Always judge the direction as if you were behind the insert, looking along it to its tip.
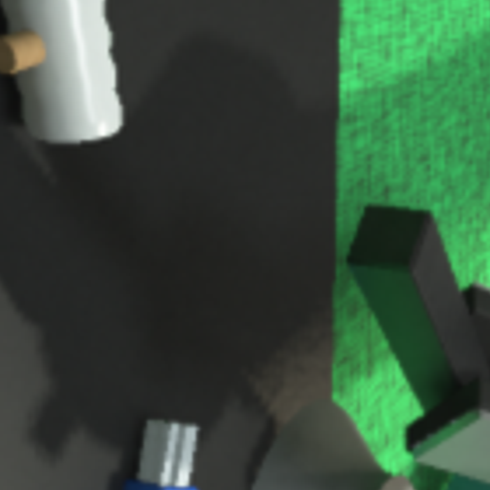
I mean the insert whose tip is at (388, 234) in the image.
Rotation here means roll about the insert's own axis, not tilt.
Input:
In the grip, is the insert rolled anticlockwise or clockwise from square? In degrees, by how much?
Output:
19° anticlockwise
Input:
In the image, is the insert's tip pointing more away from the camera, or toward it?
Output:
toward
